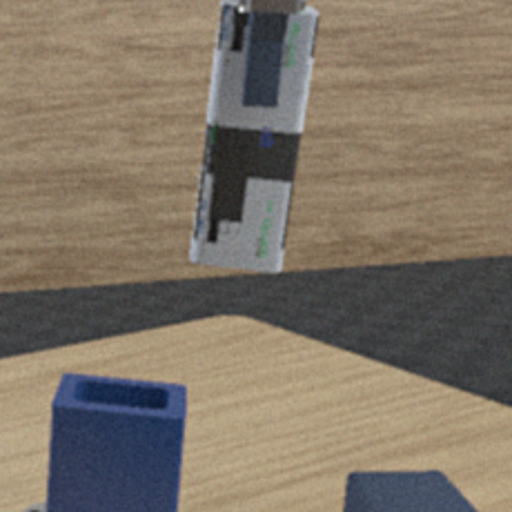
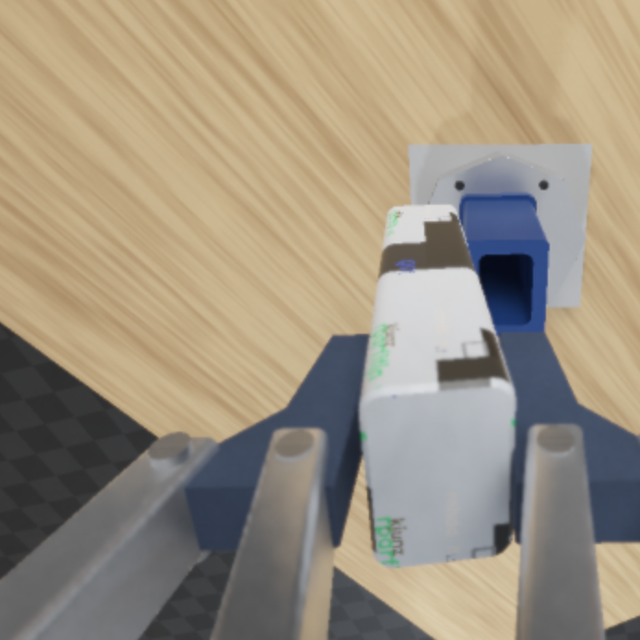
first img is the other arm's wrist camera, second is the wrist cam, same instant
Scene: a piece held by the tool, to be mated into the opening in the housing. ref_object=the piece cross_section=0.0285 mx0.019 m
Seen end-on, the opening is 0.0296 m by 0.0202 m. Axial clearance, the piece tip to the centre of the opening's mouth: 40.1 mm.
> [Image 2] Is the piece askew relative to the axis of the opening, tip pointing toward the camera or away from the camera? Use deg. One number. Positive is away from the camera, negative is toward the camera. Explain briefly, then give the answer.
If it were straight, the piece would be seen about 23° from end-on
It's seen about 21° from end-on
Its back end leans 23 - 21 = 2° toward the camera, so its tip points away from the camera
Final answer: +2
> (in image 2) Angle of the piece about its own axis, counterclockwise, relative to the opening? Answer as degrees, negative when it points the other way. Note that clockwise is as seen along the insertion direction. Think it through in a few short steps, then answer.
Across its tip, its midline runs from [392, 255] to [455, 252]
Matched to the opening, that would run from [392, 255] to [455, 252]
So it's rolled about 0°
Final answer: 0
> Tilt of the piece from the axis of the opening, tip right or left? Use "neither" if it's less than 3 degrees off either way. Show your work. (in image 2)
Tip at [424, 254]
50 mm back along its center line: [431, 350]
If it were straight, that would be at [403, 360]
The difference has a component of 28.6 px right
At about 5.41 px/mm, that's 28.6 / 5.41 = 5.3 mm
Its back end leans asin(5.3 / 50) = 6° that way, so its tip points left
Final answer: left
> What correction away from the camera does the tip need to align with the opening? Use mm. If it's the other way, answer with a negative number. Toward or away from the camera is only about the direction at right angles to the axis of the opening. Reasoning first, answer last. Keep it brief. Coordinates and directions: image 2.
Image 2: tip at [424, 254], opening at [505, 290]
Image 1: tip at [234, 260], opening at [121, 394]
Let g be the gap along the axis, d the offset away from image 2's camera, and s the offset to the right in image 2
s ≈ -25.7 mm
In image 2 it looks -13.4 mm out along the axis: 0.46 g + 0.88 d + 0.13 s = -13.4
In image 1 it looks 46.2 mm out along the axis: 0.94 g + 0.01 d - 0.34 s = 46.2
Solving: g = 40.2 mm, d = -32.4 mm
Final answer: +32.4
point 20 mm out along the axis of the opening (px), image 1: [125, 333]
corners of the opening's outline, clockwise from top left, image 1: [78, 379], [170, 388], [168, 410], [70, 400]
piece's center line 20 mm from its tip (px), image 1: [242, 201]
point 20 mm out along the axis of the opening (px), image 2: [509, 318]
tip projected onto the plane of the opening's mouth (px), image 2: [432, 209]
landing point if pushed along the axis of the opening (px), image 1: [223, 377]
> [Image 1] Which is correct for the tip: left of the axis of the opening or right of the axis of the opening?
right
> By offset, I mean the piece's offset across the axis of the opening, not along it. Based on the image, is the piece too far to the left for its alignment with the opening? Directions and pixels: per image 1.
No
